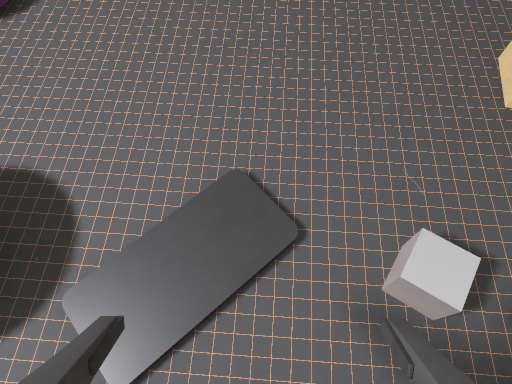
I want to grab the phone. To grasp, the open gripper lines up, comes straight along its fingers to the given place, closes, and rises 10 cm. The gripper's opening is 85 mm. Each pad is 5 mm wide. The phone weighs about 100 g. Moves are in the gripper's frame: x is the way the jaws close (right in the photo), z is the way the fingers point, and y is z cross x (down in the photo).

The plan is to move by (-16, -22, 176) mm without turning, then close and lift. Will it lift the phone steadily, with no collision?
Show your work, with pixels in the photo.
Open fingertips: (184, 170) and (290, 170)
Their height above the table: 17 mm
Way in: clear.
Between the pads: nothing. They close 8 mm short of it.
Answer: No
